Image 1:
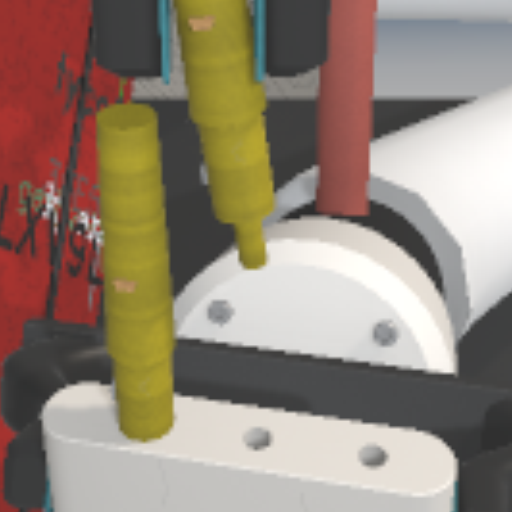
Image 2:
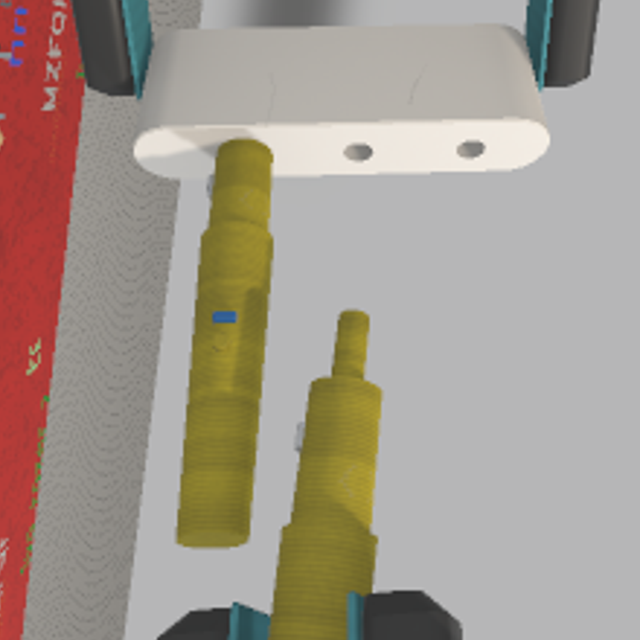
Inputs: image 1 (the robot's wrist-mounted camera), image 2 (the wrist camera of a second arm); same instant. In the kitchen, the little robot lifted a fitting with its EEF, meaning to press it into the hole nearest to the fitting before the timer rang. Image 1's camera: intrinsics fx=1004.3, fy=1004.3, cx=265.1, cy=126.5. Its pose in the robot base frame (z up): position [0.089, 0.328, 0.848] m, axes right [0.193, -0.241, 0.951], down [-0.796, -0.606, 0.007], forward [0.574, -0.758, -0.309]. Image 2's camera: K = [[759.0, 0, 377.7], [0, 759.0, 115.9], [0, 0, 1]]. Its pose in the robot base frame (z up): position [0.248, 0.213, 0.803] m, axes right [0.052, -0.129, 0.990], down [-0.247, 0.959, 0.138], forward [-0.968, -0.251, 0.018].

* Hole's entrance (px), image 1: [257, 438]
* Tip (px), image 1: [253, 262]
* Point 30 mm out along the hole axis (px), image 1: [257, 268]
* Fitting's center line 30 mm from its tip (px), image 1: [220, 61]
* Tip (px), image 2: [354, 316]
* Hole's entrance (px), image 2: [358, 152]
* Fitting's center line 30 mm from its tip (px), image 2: [321, 610]
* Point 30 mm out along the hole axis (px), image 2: [366, 345]
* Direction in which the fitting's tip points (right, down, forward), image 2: [0.09, -0.77, 0.63]
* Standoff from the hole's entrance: 28.0 mm
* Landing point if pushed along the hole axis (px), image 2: [349, 135]
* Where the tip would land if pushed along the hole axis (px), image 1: [254, 417]

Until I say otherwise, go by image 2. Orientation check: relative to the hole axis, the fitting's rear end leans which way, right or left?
Left

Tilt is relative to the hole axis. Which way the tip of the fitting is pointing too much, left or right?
It points too much to the right.

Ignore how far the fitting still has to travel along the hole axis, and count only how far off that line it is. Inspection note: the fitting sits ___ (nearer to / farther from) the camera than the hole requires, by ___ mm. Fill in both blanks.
Nearer to, 4.0 mm

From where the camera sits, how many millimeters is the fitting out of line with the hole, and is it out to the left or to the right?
1.3 mm, to the left

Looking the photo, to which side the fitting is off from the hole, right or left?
Left
